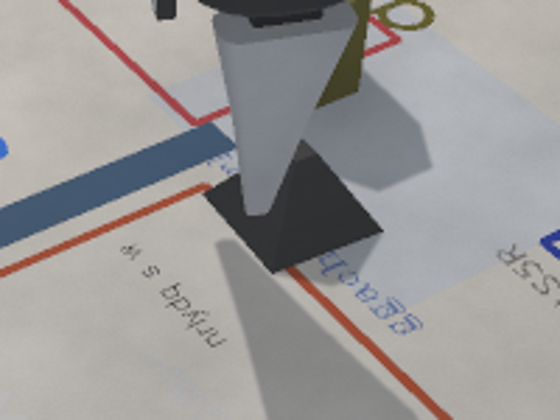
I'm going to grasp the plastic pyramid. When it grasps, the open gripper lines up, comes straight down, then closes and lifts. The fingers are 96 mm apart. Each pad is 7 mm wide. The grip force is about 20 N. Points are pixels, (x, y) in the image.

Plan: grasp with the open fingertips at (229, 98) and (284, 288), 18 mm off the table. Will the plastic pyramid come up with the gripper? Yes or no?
No
